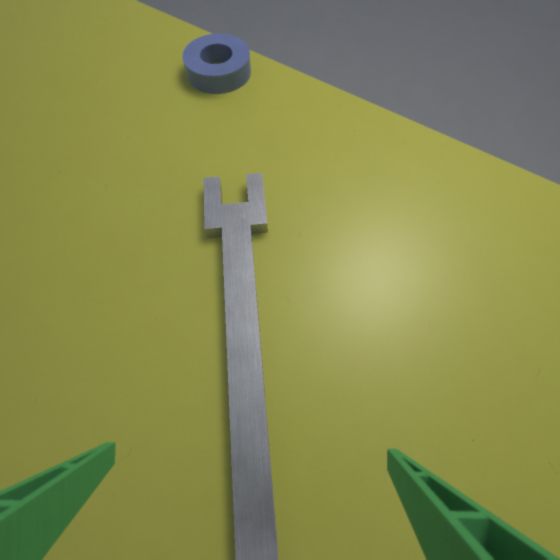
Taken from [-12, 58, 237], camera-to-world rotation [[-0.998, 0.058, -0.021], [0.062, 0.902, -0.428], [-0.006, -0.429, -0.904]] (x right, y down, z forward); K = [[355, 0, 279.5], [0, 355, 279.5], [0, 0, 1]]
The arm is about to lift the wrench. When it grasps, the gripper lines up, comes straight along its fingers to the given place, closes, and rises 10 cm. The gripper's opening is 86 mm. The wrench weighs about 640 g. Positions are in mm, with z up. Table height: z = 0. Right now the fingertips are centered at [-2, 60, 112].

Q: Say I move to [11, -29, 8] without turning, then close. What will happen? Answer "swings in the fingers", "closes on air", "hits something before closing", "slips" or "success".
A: success

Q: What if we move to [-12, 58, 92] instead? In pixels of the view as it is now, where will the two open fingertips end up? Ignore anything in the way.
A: [165, 443] and [396, 449]

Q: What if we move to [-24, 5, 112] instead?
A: [192, 290] and [416, 293]

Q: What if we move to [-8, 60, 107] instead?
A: [139, 451] and [400, 457]

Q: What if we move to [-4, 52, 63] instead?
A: [167, 431] and [357, 435]

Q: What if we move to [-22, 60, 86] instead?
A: [196, 448] and [421, 453]

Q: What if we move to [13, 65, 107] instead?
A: [71, 475] and [338, 482]

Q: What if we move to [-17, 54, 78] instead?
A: [187, 433] and [396, 437]
